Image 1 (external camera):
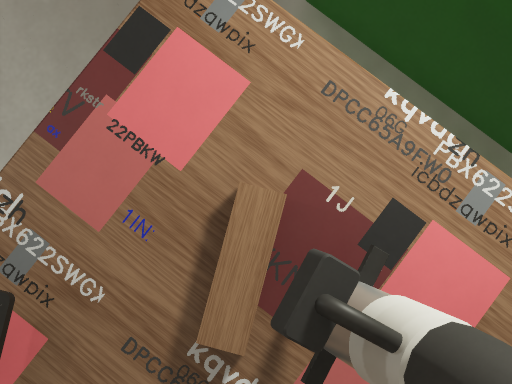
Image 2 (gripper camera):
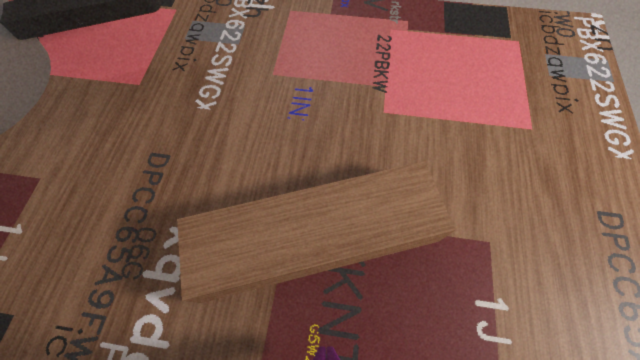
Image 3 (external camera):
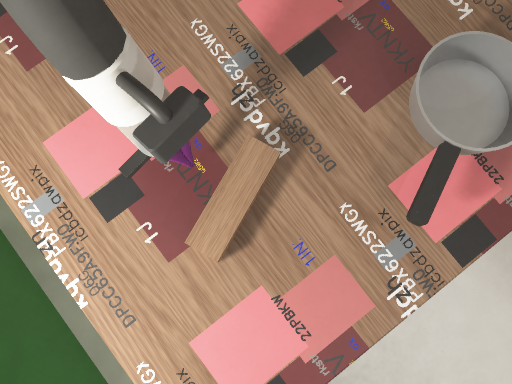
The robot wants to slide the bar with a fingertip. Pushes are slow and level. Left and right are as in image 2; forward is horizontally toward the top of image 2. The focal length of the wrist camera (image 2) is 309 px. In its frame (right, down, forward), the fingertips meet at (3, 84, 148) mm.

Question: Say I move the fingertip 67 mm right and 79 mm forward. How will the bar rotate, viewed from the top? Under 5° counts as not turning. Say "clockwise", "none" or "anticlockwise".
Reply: anticlockwise

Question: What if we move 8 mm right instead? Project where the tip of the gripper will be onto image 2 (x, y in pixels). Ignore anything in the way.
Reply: (342, 354)

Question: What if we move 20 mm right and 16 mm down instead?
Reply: (363, 351)
